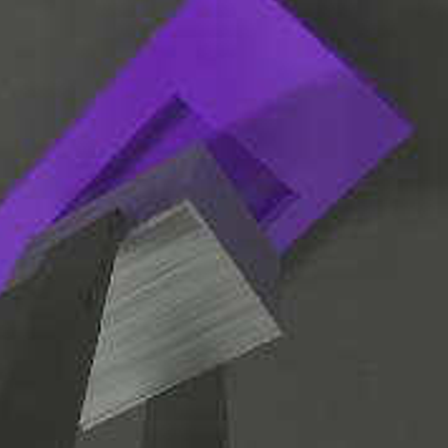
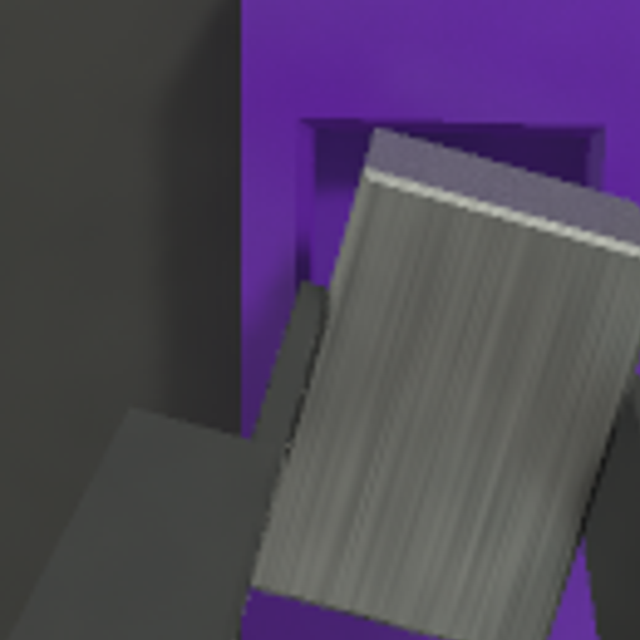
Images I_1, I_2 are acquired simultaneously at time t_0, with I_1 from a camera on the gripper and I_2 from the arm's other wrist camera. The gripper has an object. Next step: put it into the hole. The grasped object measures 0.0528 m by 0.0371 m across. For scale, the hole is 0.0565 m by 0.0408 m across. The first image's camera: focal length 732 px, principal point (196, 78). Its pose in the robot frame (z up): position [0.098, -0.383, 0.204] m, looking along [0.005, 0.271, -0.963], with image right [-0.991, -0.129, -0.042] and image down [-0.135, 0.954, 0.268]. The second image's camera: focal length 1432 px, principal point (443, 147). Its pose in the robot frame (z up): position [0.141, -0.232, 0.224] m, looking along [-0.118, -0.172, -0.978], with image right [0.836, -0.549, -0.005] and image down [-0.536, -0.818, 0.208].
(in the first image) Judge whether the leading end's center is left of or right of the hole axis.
left
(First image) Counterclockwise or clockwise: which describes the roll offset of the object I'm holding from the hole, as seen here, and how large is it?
Clockwise, 15°.
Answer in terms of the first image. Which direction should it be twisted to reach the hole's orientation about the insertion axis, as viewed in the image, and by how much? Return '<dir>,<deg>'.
counterclockwise,15
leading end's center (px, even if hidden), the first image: (154, 243)
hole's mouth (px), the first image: (165, 218)
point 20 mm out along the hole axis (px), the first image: (158, 254)
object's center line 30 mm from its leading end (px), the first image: (135, 313)
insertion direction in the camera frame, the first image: [0.04, -0.27, 0.96]
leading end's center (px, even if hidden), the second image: (451, 342)
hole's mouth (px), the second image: (445, 321)
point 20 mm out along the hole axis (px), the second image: (444, 369)
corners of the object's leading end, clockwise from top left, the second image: (380, 135), (625, 205), (518, 539), (282, 474)
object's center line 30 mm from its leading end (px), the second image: (454, 415)
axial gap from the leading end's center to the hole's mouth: 13.2 mm
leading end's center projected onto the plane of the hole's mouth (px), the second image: (451, 311)
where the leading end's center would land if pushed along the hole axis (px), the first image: (159, 220)
